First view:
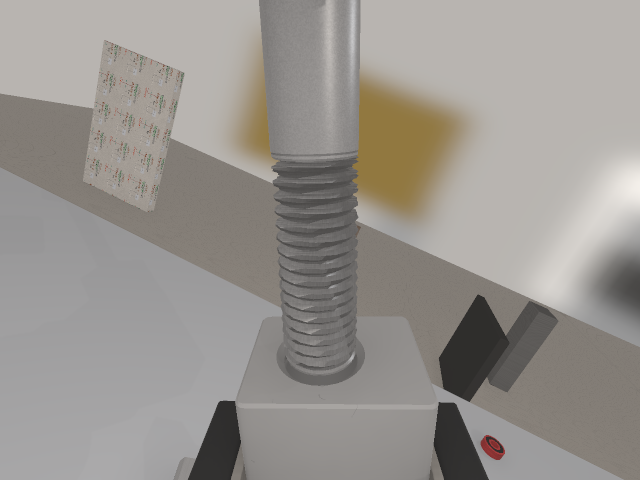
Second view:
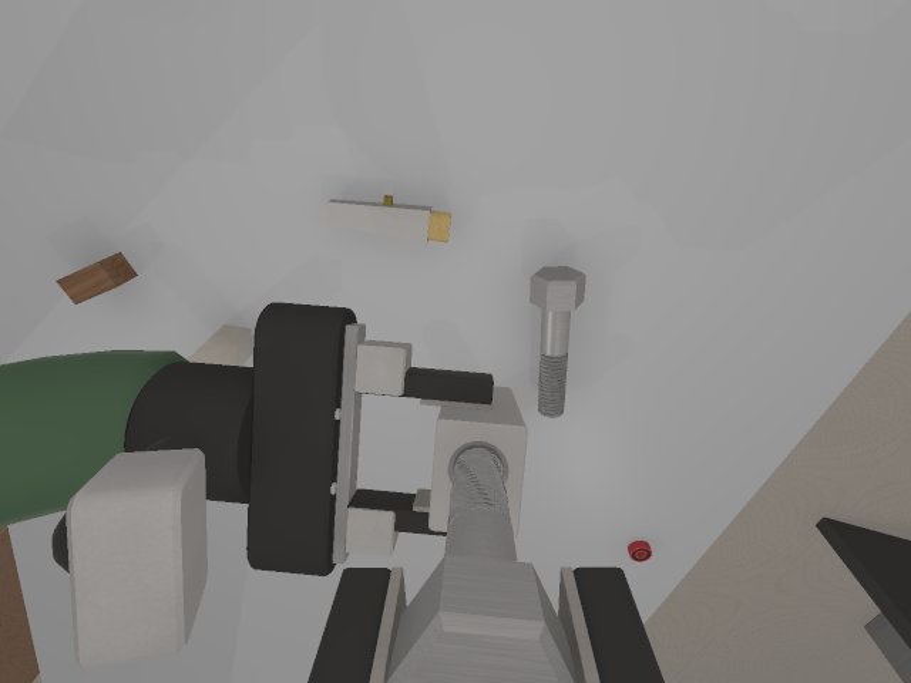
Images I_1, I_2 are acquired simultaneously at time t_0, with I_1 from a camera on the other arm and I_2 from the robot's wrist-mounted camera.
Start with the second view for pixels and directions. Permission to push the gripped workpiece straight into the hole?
Yes. It's lined up and straight, so slide it straight in.
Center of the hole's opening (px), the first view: [320, 352]
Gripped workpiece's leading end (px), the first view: [320, 352]
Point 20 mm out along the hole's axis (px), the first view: [318, 288]
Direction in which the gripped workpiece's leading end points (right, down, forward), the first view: [0.03, 0.94, 0.34]
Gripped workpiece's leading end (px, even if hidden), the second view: [478, 470]
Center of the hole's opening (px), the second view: [478, 470]
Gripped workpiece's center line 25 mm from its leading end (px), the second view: [478, 497]
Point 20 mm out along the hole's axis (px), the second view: [478, 491]
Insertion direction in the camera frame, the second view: [0.04, -0.10, 0.99]
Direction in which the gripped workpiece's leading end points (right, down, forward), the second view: [0.04, -0.10, 0.99]
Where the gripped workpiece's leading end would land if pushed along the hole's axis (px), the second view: [478, 470]
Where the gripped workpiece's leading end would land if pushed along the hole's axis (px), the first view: [320, 352]
